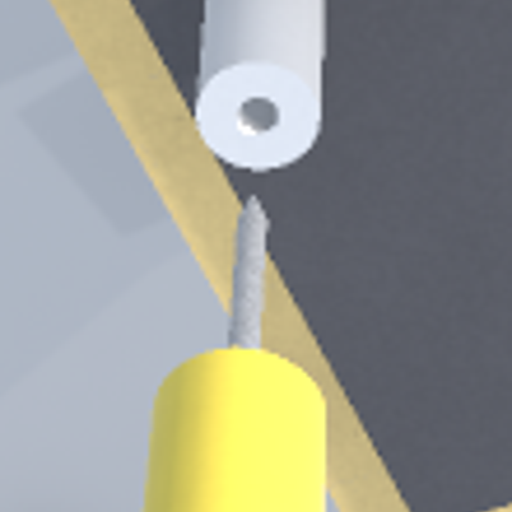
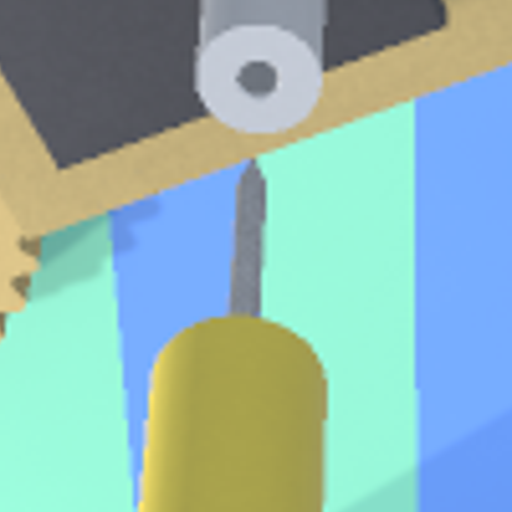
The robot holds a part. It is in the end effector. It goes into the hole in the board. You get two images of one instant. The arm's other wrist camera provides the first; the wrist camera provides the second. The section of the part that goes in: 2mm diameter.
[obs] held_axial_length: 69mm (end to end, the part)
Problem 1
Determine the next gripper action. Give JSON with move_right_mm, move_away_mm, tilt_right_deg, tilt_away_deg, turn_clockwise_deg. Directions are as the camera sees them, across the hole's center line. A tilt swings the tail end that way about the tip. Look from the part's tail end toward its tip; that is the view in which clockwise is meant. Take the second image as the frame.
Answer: {"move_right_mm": 0.0, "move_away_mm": 0.0, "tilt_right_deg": 0, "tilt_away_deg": 0, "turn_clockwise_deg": 0}
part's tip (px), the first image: (253, 196)
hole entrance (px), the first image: (258, 116)
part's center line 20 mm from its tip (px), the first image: (242, 376)
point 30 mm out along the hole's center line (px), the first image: (241, 381)
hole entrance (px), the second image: (258, 79)
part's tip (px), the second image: (253, 159)
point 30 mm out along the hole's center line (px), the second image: (242, 346)
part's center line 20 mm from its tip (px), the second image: (241, 344)
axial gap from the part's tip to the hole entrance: 10 mm
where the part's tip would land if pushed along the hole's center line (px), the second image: (258, 79)
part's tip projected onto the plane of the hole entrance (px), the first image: (258, 116)
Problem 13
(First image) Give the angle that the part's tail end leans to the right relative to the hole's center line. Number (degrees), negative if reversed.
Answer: 0
